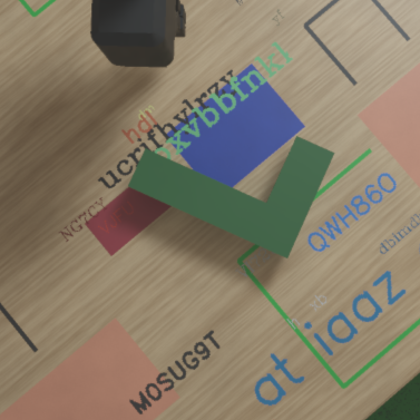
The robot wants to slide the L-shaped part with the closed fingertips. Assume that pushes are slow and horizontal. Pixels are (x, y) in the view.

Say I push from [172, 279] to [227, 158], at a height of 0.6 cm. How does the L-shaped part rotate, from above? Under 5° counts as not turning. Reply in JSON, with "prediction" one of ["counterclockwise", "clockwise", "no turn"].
{"prediction": "clockwise"}
